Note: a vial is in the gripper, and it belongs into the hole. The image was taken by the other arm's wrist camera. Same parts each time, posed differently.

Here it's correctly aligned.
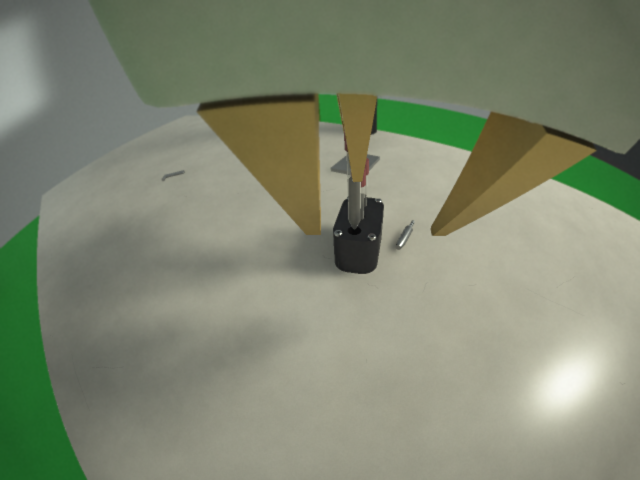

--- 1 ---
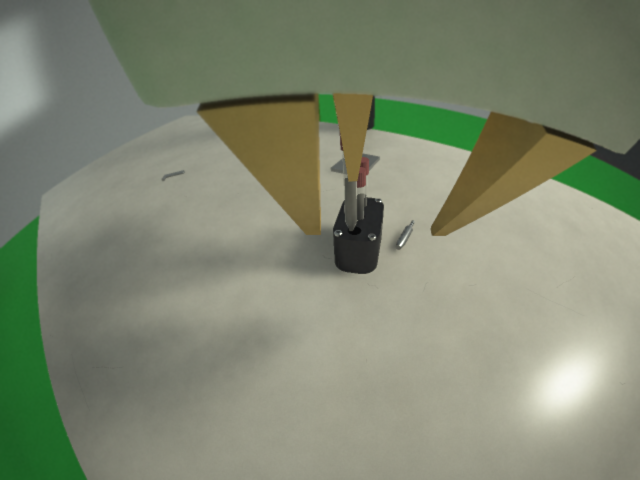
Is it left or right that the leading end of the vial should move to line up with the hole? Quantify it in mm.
2 mm right

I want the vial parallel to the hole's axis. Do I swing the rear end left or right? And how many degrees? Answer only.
0 deg

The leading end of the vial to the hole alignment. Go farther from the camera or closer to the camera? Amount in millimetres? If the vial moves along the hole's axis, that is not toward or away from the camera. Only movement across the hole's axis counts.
0 mm

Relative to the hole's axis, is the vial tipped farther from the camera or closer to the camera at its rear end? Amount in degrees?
5 deg farther

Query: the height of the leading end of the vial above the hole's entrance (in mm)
0
